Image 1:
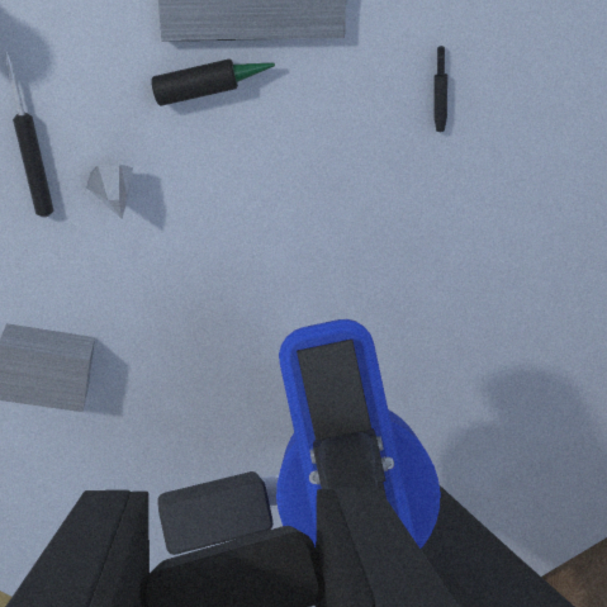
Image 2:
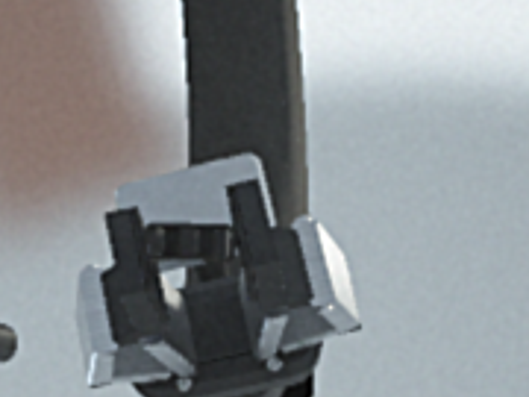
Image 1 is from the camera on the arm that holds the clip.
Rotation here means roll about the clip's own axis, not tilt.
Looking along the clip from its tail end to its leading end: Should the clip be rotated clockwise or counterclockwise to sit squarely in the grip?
clockwise
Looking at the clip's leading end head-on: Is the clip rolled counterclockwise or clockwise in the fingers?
clockwise
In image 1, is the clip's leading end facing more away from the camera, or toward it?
away
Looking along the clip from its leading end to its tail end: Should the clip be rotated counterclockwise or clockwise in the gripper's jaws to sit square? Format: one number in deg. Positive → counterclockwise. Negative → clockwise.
15
